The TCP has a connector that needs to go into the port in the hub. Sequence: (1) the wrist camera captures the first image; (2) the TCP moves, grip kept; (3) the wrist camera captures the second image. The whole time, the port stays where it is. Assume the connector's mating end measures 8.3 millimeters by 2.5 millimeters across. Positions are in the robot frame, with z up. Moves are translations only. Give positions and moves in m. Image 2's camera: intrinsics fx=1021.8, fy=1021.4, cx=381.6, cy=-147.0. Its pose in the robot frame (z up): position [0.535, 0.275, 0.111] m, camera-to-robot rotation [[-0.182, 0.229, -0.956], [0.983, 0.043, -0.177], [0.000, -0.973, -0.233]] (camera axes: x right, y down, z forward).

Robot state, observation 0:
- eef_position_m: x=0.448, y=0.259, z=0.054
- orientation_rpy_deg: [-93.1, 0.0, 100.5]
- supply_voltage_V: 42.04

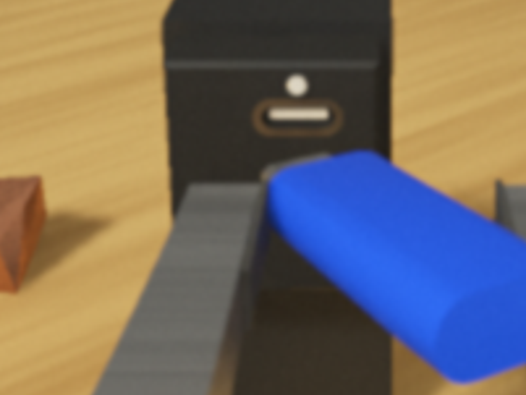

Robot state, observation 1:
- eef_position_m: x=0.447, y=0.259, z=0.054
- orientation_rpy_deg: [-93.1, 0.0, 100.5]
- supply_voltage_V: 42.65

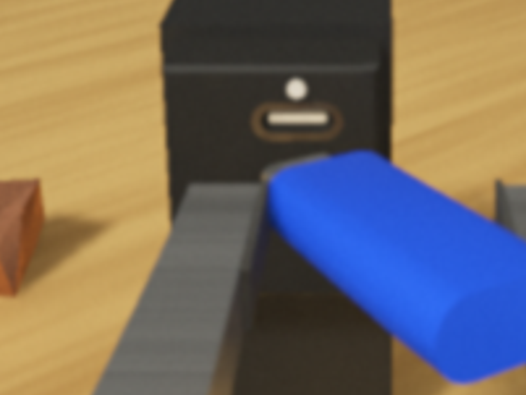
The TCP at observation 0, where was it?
x=0.448, y=0.259, z=0.054

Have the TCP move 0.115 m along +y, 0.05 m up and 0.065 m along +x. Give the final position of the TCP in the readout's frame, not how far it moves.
x=0.512, y=0.374, z=0.104
